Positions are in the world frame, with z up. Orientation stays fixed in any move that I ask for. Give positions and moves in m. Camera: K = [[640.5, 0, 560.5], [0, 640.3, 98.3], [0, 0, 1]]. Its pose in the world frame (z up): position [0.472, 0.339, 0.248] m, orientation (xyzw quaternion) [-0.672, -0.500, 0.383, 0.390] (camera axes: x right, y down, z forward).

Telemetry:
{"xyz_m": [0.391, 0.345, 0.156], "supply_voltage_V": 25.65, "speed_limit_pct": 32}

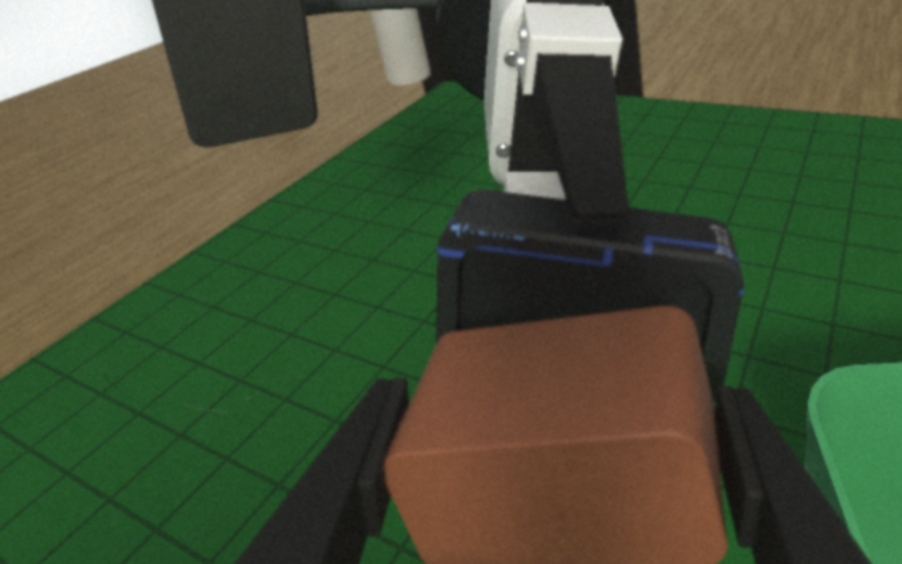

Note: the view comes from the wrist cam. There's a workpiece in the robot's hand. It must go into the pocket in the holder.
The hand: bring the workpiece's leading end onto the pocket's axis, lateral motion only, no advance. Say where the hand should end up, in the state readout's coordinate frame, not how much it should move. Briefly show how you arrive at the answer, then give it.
Now at [0.391, 0.345, 0.156]
Move by [0.000, 0.001, 0.003]
x: 0.391 + 0.000 = 0.391
y: 0.345 + 0.001 = 0.346
z: 0.156 + 0.003 = 0.159
Final answer: [0.391, 0.346, 0.159]

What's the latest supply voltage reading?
25.65 V
